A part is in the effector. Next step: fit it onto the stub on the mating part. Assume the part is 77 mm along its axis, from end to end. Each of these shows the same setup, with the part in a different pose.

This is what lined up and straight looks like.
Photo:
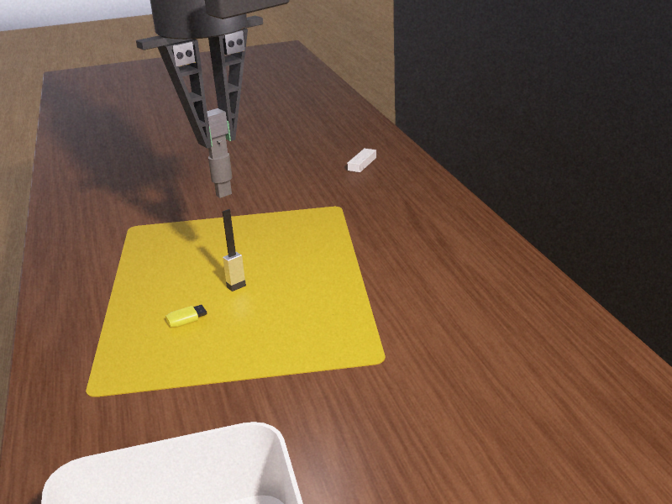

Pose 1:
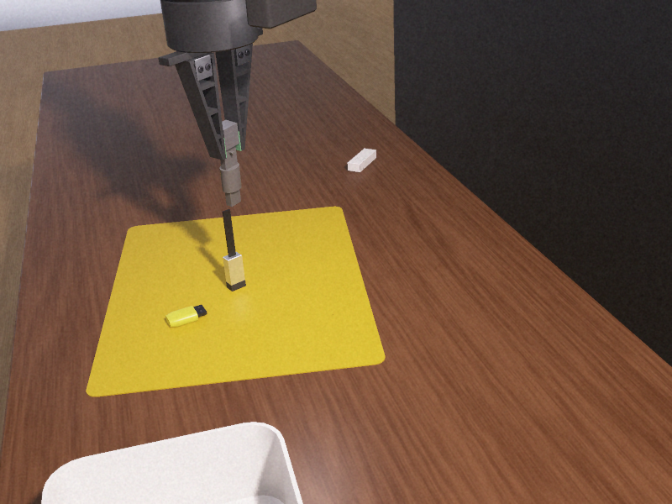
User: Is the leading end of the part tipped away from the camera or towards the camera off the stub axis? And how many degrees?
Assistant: 5 degrees away

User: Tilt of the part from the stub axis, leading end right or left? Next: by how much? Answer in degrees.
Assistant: 1 degree left

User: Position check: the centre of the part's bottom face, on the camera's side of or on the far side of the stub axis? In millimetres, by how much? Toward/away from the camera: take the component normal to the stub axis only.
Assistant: 4.0 mm to the far side
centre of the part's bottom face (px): (233, 203)
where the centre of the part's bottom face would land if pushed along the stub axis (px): (234, 207)
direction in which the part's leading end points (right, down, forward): [0.03, 0.83, 0.55]
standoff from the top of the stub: 4.3 mm
